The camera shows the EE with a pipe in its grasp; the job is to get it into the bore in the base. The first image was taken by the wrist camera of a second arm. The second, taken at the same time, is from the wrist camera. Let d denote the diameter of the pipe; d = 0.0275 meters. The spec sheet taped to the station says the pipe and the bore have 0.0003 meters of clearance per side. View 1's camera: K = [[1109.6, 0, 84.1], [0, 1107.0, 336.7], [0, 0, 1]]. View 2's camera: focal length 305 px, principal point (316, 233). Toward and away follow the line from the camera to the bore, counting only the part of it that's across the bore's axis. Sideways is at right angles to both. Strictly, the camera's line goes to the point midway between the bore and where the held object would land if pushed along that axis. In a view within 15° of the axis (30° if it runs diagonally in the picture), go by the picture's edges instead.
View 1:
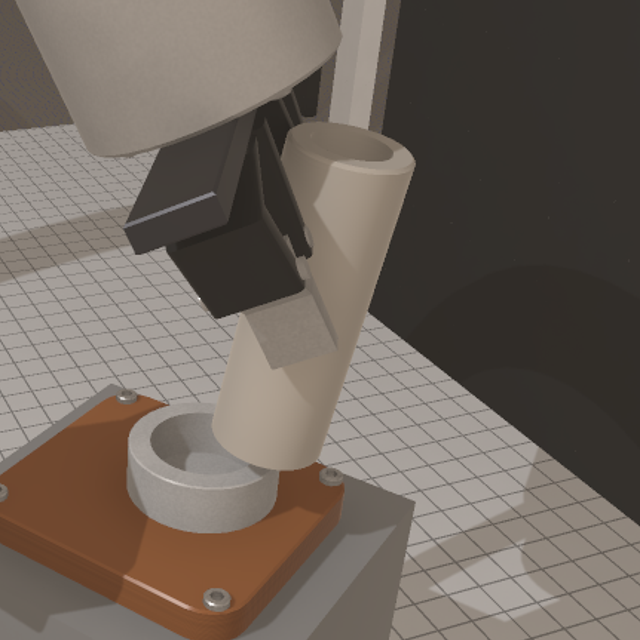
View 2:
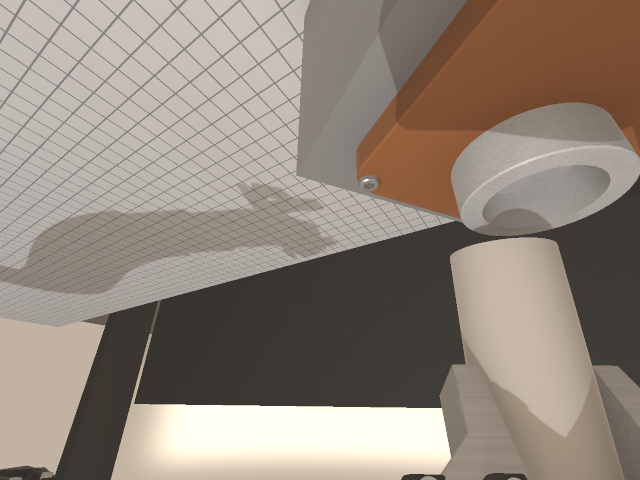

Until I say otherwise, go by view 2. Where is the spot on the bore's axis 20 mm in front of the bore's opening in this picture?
(571, 271)
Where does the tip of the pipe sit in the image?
(499, 253)
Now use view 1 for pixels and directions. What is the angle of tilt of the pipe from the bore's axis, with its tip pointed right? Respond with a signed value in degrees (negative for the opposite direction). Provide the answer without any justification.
-8
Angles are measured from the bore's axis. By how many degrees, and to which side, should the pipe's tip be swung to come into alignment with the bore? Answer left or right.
8 degrees, right
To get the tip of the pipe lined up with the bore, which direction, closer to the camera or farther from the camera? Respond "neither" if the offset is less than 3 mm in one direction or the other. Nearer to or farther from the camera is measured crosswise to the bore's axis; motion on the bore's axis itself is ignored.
farther
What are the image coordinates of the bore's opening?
(204, 442)
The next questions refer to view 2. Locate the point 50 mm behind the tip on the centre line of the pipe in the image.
(542, 454)
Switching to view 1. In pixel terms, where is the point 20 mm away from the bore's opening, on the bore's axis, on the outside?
(209, 375)
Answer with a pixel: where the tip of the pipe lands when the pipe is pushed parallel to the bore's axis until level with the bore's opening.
(263, 461)
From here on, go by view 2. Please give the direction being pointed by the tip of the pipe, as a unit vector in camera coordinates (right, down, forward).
[0.01, -0.93, 0.36]
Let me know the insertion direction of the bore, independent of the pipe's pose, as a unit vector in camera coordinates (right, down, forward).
[0.01, -0.87, 0.49]
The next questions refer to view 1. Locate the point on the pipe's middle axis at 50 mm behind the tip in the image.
(318, 257)
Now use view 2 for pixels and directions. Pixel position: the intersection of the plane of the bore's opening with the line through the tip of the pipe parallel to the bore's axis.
(492, 230)
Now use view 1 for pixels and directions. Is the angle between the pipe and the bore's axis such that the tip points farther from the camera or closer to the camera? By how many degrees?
farther, 1°
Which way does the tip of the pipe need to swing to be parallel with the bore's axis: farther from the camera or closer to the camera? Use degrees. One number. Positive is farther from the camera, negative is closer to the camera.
-1
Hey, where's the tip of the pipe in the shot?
(266, 435)
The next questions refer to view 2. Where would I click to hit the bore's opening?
(541, 201)
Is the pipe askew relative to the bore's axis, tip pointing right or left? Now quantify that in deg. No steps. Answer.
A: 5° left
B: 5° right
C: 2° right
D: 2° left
B
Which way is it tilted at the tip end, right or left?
right
